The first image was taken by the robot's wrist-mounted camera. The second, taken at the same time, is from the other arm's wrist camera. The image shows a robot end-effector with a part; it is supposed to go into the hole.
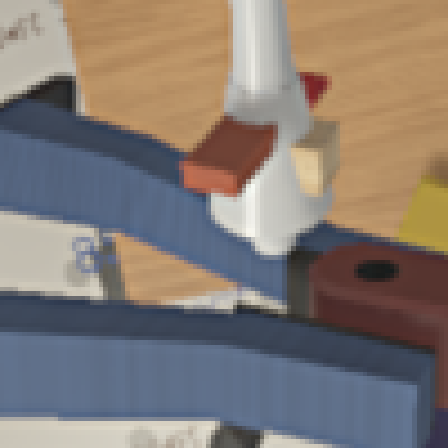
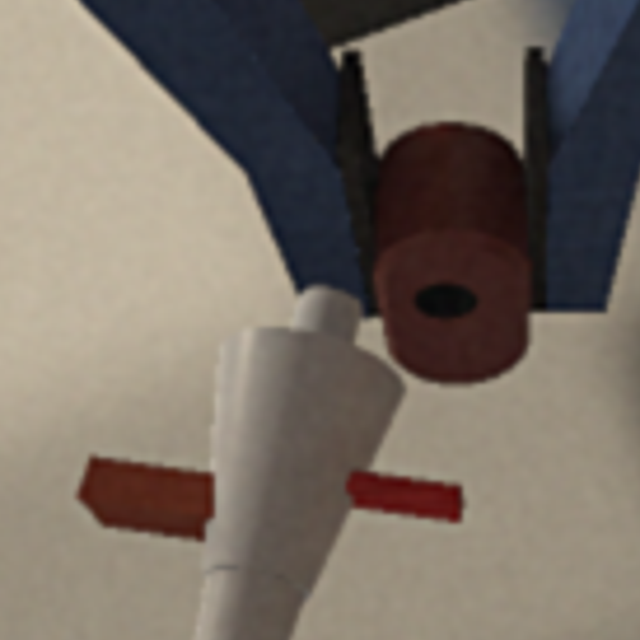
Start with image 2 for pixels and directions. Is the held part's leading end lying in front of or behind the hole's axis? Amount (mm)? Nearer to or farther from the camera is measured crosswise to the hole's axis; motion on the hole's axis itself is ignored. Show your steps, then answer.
Image 2: tip at (331, 303), hole at (445, 301)
Image 1: tip at (274, 241), hole at (377, 270)
Let g be the gap along the axis, d the offset away from image 2's camera, and s the offset to the right in image 2
s ≈ -11.6 mm
In image 2 it looks 0.2 mm out along the axis: 0.83 g + 0.56 d + 0.03 s = 0.2
In image 1 it looks -14.9 mm across the axis (right is positive): 0.88 d + 0.47 s = -14.9
Solving: g = 7.9 mm, d = -10.7 mm
Answer: in front, 10.7 mm

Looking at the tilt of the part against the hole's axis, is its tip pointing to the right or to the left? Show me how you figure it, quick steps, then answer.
Tip at (331, 303)
20 mm back along its center line: (280, 495)
If it were straight, that would be at (321, 490)
The difference has a component of 41.6 px to the left
At about 11.45 px/mm, that's 41.6 / 11.45 = 3.6 mm
Its tail end leans asin(3.6 / 20) = 10° that way, so its tip points to the right
Answer: right
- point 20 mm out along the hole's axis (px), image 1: (375, 148)
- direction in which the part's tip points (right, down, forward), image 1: [0.02, 0.90, 0.43]
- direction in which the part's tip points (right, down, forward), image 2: [0.14, -0.87, 0.47]
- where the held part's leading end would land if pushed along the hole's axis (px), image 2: (335, 238)
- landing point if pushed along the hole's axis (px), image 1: (276, 290)

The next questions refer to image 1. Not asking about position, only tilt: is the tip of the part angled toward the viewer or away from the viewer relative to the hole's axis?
away

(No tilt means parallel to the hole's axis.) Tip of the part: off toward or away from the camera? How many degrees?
Away, 12°
